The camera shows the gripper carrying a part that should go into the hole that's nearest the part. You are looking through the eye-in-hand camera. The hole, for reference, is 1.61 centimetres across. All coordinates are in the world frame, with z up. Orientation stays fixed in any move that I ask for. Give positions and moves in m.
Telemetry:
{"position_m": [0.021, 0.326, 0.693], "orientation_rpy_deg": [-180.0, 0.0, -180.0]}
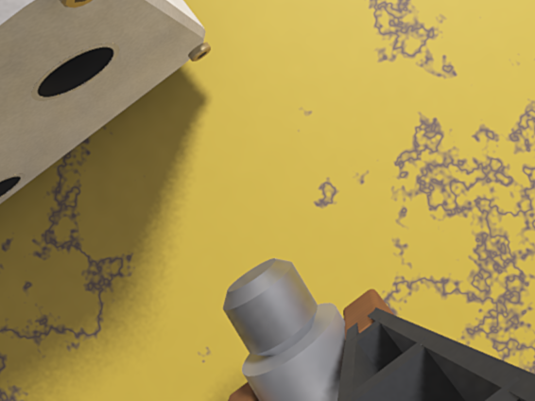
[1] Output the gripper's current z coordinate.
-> 0.693
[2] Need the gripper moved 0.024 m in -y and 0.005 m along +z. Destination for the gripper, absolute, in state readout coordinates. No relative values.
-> [0.021, 0.302, 0.698]
